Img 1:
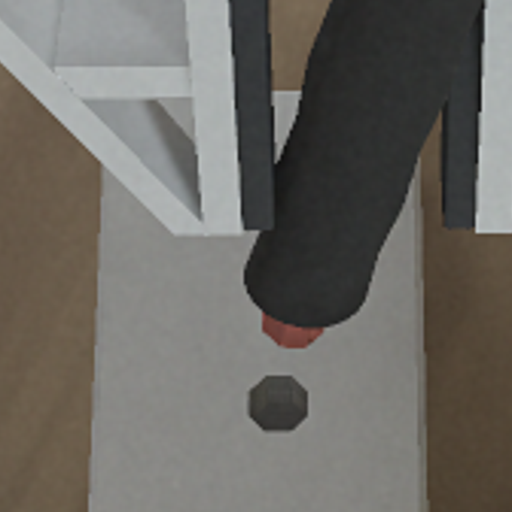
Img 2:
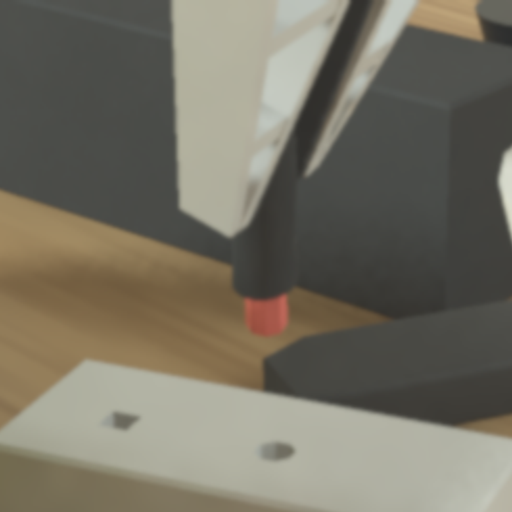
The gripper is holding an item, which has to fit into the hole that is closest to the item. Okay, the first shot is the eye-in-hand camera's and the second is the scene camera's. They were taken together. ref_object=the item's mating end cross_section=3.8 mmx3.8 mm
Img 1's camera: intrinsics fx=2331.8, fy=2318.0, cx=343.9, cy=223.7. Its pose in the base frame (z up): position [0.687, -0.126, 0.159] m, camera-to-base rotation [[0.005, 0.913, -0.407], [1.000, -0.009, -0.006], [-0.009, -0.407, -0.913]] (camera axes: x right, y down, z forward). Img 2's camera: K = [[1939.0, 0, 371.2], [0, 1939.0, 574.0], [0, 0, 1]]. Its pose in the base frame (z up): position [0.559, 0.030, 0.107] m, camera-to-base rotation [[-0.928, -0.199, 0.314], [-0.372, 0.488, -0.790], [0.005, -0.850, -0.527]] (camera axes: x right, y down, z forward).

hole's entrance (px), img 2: [275, 451]
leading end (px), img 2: [266, 325]
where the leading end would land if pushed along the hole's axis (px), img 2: [270, 457]

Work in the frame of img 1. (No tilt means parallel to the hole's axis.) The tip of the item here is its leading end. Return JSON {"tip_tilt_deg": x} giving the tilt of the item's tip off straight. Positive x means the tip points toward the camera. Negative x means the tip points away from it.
{"tip_tilt_deg": 4}

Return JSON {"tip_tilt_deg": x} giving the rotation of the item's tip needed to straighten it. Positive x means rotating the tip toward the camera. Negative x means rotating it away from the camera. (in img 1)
{"tip_tilt_deg": -4}
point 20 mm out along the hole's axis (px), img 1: [266, 290]
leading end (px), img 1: [291, 321]
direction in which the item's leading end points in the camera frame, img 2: [-0.01, 0.73, 0.69]
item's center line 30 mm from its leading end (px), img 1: [385, 57]
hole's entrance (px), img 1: [278, 403]

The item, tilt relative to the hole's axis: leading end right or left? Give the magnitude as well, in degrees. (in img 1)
left, 11 deg

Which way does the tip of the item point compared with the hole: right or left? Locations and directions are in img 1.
Left
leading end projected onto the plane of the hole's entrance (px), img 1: [298, 403]

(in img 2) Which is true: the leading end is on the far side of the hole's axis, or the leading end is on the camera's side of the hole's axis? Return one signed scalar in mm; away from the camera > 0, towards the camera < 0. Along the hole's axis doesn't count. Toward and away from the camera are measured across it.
-1

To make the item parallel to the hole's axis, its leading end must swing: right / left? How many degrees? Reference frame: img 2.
0 deg
